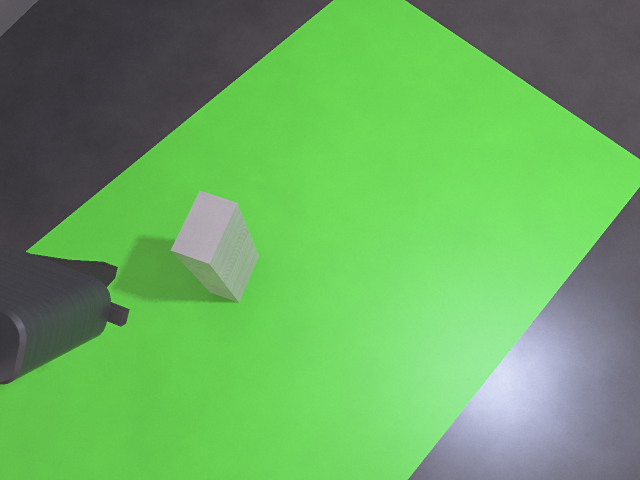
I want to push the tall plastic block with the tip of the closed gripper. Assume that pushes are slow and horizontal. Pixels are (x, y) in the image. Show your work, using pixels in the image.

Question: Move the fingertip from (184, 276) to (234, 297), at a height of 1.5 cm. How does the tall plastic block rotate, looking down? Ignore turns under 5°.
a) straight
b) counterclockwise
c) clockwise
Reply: Center of mass: (222, 253)
Looking along the push, its line passes 2.2 cm right of the center of mass.
Pushing on the right turns it counterclockwise.
Answer: b
